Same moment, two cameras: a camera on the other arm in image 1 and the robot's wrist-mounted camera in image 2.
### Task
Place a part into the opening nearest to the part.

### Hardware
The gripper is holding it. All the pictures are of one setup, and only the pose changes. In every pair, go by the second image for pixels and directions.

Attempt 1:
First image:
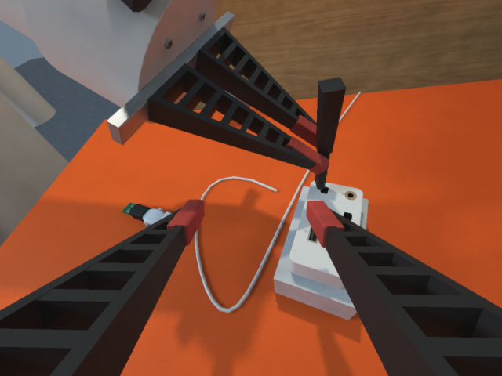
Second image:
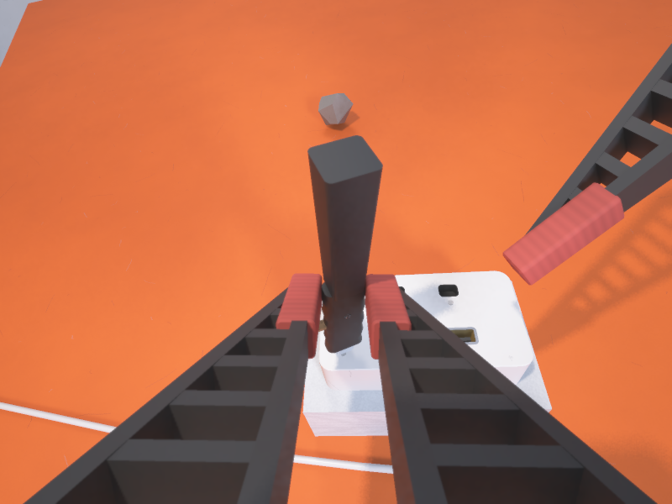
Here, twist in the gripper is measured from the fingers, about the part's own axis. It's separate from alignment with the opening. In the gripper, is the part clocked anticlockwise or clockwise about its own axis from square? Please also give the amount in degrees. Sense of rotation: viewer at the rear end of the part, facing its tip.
23 deg anticlockwise
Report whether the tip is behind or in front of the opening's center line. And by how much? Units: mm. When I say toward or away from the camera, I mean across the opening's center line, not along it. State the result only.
4 mm in front
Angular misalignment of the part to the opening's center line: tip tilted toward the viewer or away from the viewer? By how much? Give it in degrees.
3 deg away
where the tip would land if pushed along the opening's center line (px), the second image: (344,350)
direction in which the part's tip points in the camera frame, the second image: [0.01, 0.61, 0.79]

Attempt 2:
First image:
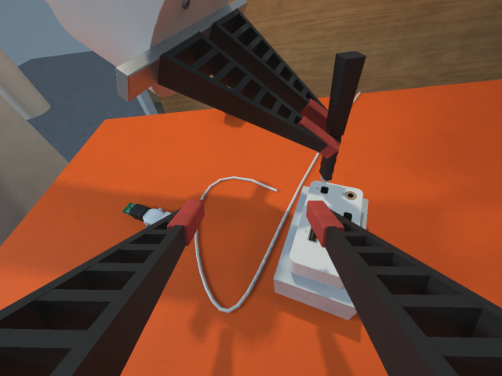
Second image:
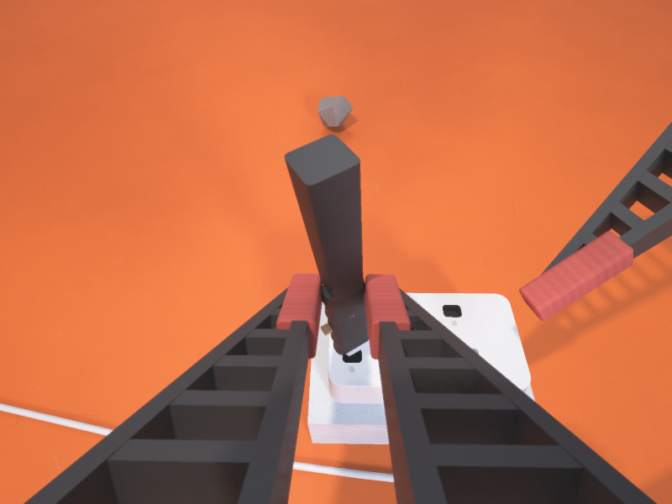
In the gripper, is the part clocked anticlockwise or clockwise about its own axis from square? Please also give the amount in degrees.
31 deg anticlockwise
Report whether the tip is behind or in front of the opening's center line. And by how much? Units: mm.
2 mm in front
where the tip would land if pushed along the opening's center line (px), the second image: (352,359)
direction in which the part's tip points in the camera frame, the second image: [0.10, 0.61, 0.78]

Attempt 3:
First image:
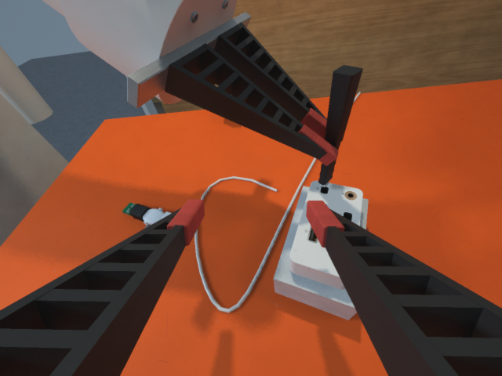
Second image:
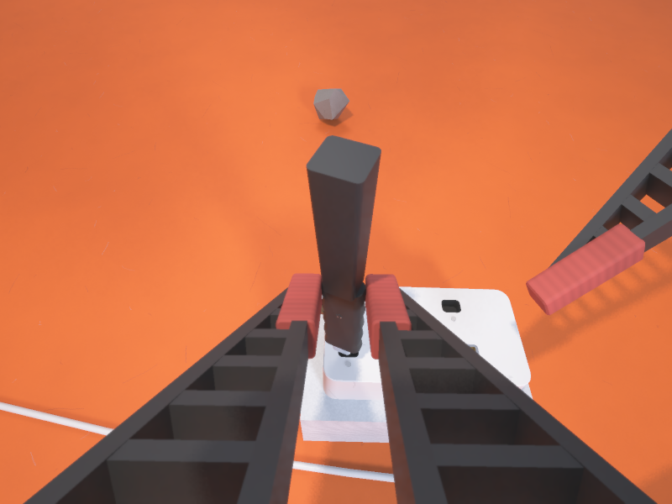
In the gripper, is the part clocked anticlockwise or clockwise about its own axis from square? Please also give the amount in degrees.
23 deg clockwise
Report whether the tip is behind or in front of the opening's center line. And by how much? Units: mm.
1 mm in front
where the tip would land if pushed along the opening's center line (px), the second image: (342,352)
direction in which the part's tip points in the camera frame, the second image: [0.01, 0.61, 0.79]
